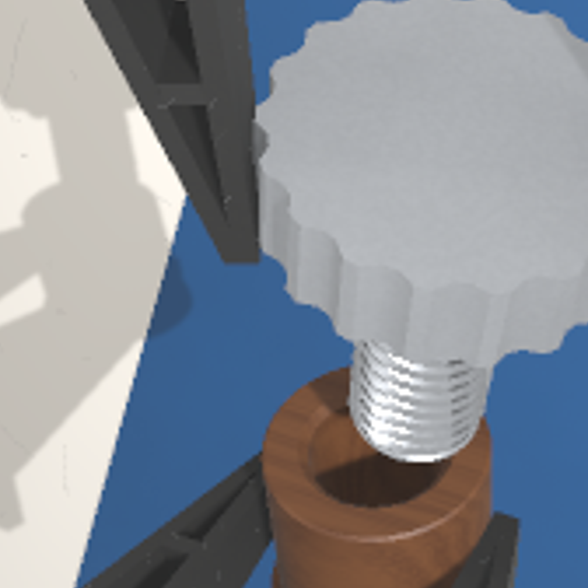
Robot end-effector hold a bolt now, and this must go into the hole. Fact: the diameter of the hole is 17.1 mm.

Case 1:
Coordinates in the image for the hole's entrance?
(376, 444)
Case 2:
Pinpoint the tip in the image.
(415, 407)
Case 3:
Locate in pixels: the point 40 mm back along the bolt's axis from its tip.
(452, 183)
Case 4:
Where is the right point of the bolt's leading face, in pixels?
(476, 406)
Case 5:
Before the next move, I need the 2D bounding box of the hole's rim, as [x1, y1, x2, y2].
[307, 392, 446, 500]
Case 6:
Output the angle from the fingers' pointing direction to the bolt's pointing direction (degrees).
11°
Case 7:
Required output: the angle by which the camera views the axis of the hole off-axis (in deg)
40°
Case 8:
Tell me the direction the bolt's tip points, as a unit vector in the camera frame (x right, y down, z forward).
[-0.10, 0.65, 0.75]
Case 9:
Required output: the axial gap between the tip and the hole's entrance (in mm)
9.5 mm
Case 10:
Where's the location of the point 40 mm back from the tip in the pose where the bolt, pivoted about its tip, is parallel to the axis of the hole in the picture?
(402, 140)
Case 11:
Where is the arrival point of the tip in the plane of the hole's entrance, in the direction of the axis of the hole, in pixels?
(418, 459)
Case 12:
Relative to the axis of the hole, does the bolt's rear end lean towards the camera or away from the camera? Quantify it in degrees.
Towards, 9°
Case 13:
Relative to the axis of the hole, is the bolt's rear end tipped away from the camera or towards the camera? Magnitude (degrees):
Towards, 9°
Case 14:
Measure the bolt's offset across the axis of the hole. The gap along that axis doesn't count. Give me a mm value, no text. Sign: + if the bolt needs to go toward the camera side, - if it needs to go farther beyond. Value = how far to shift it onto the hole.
-2.7
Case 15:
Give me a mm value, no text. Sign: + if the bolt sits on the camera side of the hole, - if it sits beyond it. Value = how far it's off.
2.7
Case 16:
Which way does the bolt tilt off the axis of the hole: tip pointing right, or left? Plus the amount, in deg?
Left, 7°
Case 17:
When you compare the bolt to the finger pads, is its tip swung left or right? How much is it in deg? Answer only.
Left, 7°
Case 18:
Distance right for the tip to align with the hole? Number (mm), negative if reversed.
-5.0
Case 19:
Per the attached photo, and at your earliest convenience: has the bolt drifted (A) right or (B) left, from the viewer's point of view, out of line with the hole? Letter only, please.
A
